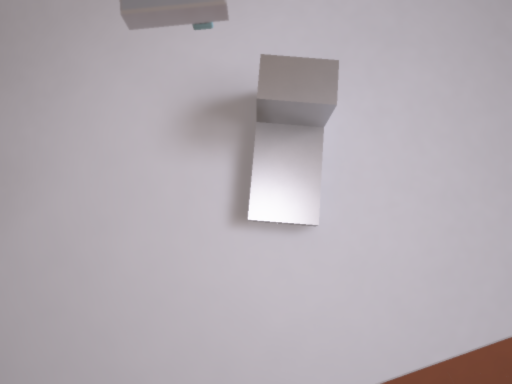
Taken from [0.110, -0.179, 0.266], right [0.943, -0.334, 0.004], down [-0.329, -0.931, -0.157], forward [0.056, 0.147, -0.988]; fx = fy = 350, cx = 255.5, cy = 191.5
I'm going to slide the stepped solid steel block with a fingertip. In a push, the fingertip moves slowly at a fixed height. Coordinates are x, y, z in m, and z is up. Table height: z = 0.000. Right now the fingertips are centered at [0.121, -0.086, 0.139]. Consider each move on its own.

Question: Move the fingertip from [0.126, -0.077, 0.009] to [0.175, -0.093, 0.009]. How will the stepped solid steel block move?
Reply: It slides, and turns clockwise by about 25° (seen from above).

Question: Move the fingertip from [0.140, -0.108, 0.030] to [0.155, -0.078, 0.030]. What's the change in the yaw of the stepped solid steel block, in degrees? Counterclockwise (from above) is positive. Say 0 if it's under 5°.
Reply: -34
